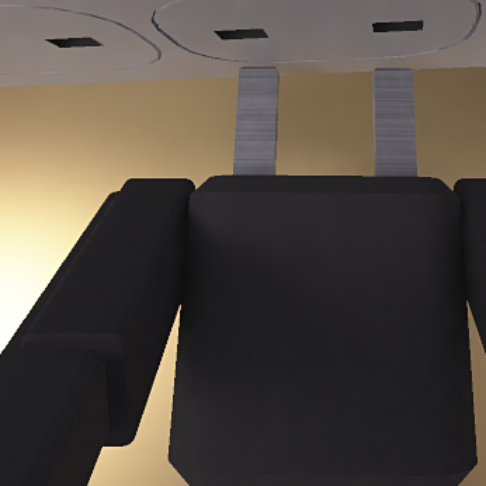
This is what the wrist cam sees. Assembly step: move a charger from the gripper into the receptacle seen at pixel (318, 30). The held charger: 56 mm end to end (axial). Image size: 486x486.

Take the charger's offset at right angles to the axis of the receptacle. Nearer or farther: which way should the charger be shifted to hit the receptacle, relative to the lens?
Nearer

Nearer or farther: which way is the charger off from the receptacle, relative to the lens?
Farther

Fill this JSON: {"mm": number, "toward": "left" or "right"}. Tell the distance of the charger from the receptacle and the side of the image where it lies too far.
{"mm": 1.0, "toward": "right"}

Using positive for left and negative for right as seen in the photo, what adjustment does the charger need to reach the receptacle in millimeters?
+1.0 mm

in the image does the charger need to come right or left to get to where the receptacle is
left

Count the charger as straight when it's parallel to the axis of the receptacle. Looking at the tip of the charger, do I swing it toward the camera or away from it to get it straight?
Toward

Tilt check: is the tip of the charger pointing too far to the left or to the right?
right
